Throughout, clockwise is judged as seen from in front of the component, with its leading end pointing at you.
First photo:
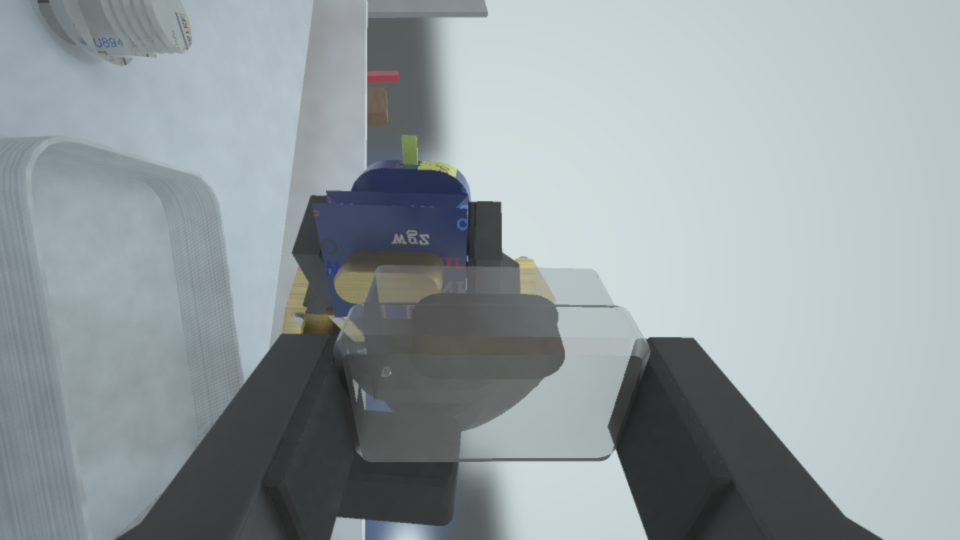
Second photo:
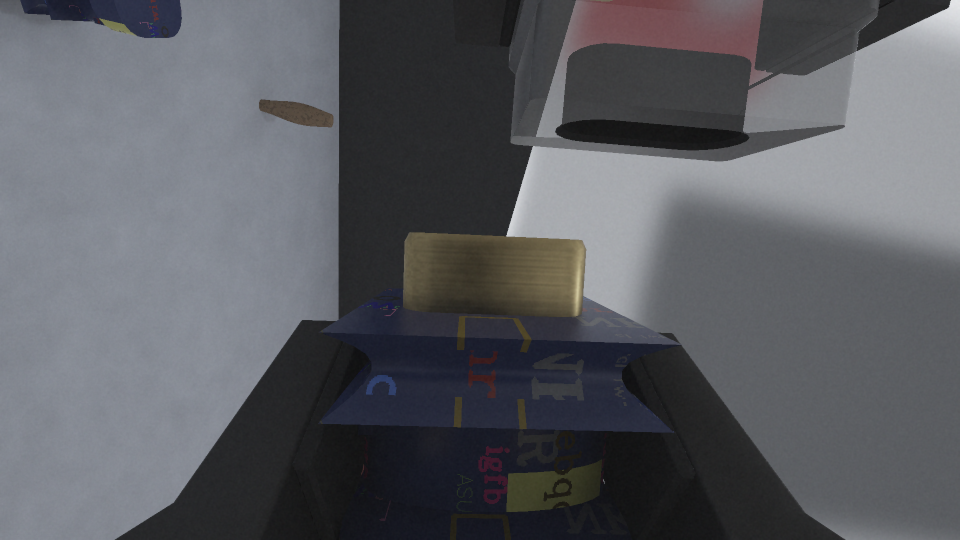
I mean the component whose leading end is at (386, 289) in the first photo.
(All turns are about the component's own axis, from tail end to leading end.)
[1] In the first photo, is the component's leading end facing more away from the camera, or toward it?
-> toward
